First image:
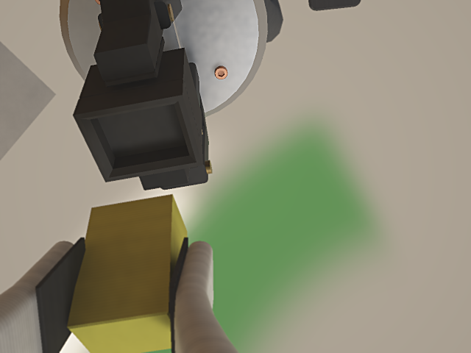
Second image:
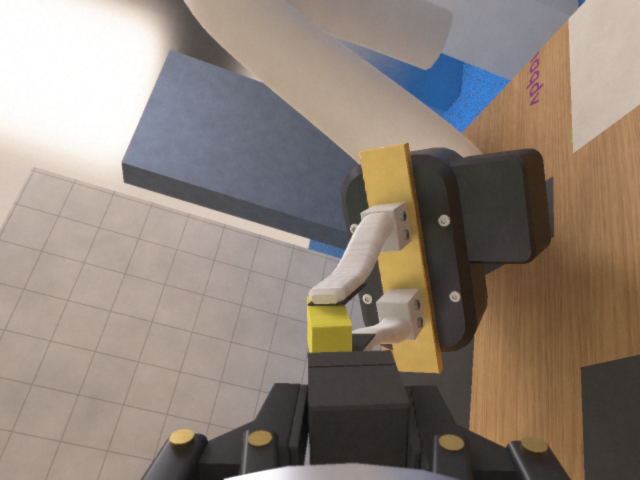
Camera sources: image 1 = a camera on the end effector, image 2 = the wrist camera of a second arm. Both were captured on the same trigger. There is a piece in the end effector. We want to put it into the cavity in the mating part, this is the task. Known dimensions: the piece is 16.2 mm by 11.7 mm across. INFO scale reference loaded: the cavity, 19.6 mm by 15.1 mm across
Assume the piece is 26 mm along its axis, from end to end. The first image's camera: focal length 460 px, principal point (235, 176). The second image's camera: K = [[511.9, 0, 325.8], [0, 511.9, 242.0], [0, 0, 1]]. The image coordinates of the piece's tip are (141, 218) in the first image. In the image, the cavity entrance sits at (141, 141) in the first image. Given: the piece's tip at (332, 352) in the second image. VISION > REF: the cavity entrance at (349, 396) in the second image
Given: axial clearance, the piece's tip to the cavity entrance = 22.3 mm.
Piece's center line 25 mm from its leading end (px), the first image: (129, 335)
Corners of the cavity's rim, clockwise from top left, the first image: (88, 122), (173, 107), (189, 159), (112, 172)
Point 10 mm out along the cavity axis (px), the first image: (137, 169)
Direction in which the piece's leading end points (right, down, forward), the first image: [-0.07, -0.70, 0.72]
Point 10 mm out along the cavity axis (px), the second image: (346, 376)
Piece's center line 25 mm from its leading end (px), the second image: (324, 318)
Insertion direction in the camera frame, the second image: [0.04, 0.26, -0.97]
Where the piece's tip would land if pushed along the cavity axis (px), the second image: (336, 393)
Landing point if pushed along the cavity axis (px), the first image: (149, 151)
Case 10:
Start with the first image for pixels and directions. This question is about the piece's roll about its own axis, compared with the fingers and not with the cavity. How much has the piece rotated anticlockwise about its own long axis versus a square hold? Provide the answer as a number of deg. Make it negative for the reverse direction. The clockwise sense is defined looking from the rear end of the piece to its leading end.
10
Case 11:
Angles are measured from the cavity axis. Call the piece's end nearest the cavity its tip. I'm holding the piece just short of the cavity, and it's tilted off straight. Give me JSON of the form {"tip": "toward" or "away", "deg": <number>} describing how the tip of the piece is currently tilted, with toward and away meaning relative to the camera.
{"tip": "toward", "deg": 3}
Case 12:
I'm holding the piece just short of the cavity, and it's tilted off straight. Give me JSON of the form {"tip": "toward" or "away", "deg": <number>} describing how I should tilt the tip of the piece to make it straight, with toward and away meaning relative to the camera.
{"tip": "away", "deg": 3}
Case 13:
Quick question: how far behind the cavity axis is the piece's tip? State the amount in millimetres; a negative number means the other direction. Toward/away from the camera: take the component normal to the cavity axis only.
2.5
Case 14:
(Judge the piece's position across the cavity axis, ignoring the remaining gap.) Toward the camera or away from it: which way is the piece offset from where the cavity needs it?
Away
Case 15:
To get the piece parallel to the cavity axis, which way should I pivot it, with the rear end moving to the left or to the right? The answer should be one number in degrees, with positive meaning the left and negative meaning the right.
1
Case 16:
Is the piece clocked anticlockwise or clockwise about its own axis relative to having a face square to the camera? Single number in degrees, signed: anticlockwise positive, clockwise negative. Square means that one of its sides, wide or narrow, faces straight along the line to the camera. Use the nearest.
21
